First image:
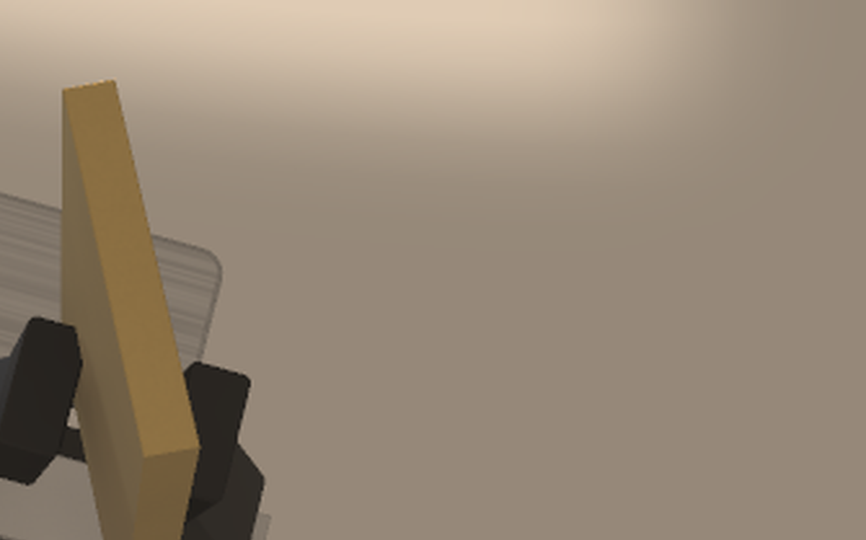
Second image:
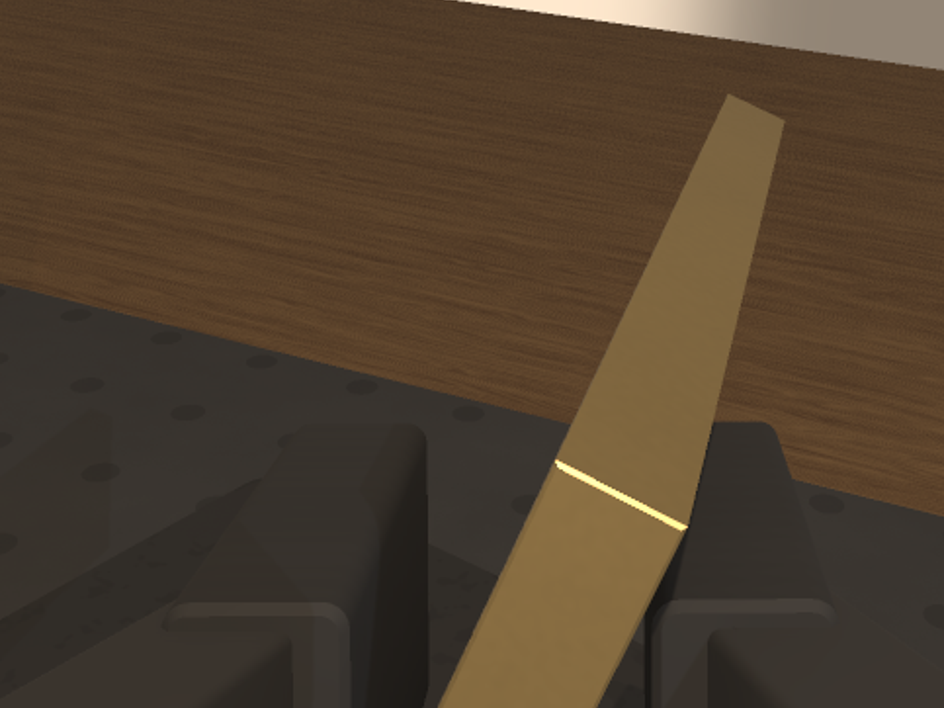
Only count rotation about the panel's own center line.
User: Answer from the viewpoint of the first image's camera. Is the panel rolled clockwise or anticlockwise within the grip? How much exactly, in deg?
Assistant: Anticlockwise, 24°
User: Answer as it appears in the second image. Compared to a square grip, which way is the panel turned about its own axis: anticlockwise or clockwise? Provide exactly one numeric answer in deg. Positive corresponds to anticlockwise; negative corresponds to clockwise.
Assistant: -24
